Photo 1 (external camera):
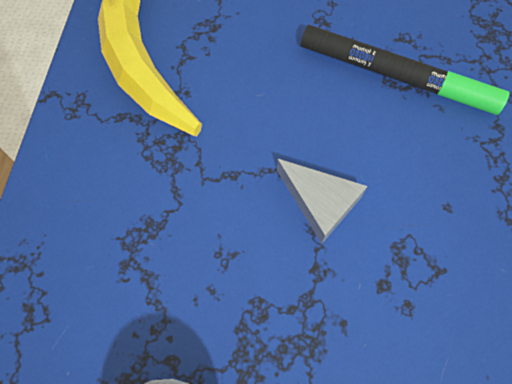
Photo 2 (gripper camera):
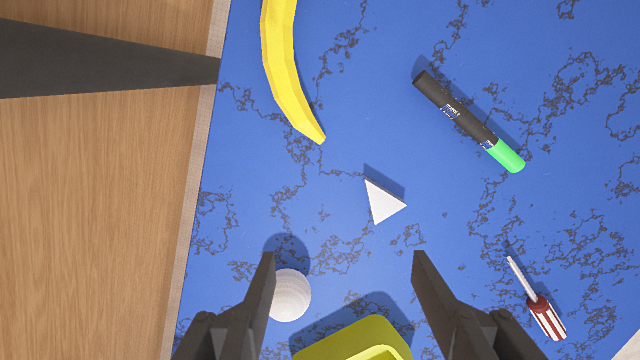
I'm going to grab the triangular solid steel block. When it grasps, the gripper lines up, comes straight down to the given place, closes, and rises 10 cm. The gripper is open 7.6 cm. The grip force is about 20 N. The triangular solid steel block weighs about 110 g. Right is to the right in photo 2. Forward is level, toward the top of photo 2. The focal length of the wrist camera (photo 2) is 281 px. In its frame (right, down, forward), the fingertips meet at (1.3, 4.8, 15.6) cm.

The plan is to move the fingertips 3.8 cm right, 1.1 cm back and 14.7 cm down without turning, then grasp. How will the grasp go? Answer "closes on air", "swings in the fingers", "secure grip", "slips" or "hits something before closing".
secure grip

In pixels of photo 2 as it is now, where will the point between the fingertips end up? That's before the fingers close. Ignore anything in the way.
(368, 187)
